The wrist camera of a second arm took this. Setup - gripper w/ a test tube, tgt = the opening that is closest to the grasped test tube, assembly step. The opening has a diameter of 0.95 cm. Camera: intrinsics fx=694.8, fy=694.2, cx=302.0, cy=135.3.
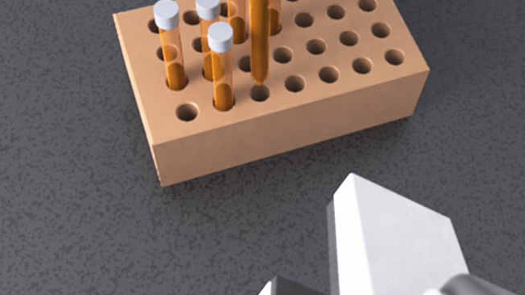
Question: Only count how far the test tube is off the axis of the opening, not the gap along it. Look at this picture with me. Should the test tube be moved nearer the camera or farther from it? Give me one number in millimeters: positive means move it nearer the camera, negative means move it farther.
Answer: +1 mm
